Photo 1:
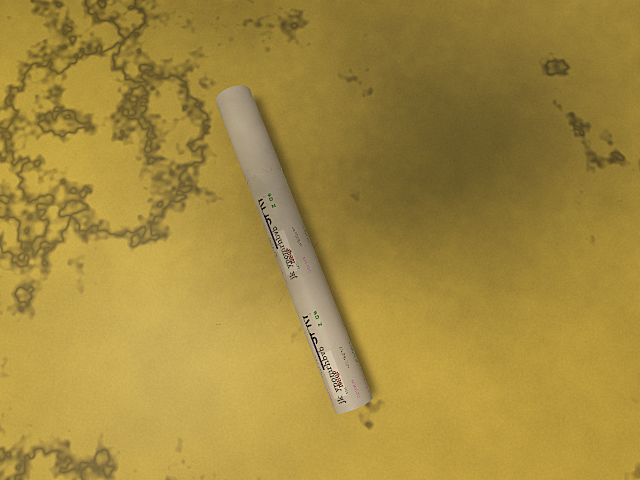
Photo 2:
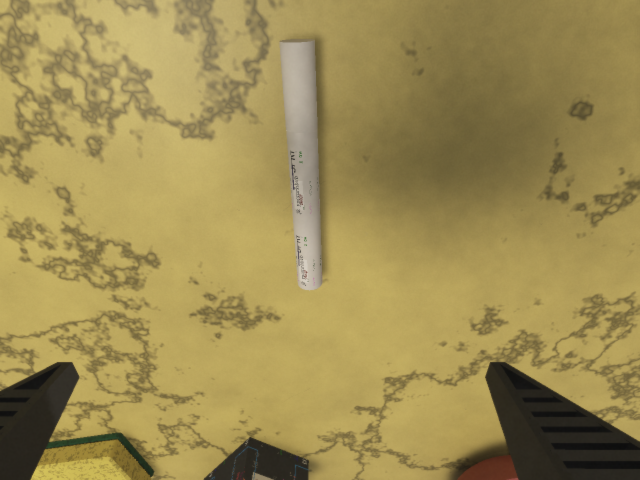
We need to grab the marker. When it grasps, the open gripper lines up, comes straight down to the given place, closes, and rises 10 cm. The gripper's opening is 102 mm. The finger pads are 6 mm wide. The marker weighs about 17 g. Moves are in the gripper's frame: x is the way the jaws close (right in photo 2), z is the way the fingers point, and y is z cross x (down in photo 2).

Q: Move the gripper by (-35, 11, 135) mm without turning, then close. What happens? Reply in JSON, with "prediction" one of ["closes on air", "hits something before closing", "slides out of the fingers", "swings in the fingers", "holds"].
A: {"prediction": "holds"}

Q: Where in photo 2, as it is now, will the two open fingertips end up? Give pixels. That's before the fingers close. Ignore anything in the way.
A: (149, 184) and (332, 183)

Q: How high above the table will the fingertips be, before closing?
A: 7 mm
